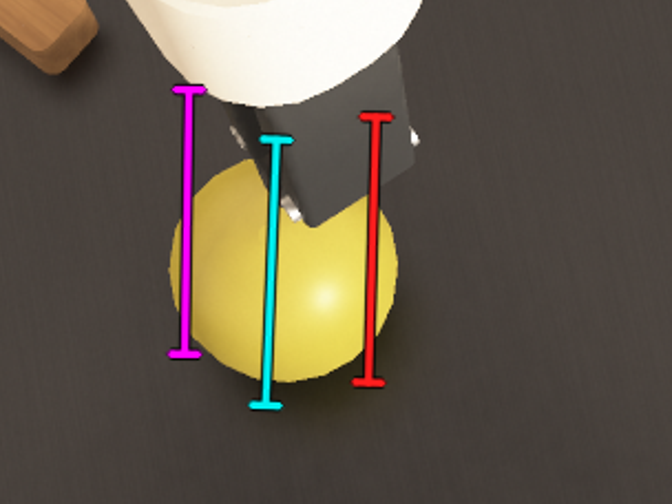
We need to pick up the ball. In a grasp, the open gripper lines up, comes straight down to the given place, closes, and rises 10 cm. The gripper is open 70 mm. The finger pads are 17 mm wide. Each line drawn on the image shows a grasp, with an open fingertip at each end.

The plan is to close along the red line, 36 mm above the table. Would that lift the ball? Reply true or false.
false
